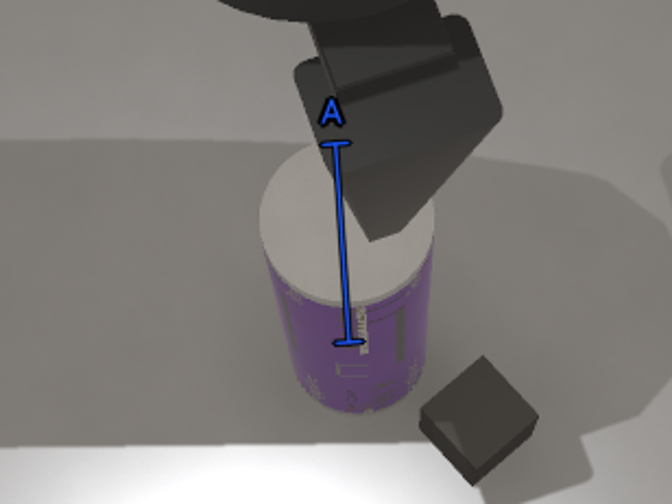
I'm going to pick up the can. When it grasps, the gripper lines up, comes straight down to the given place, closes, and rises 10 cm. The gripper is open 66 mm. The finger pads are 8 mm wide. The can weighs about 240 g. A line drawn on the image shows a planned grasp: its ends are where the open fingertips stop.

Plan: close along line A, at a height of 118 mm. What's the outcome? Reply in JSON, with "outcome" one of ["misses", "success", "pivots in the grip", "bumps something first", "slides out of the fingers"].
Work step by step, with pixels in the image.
Open fingertips: (335, 143) and (348, 342)
Way in: clear.
The fingers overlap it by 16 mm from their tips.
Width at the pads: 52 mm
Once gripped, the pads press on it head-on.
Weight: about 240 g
Center of mass: (353, 293), 2 mm horizontally from the middle of where it's gripped
The pads can hold that.
Answer: {"outcome": "success"}
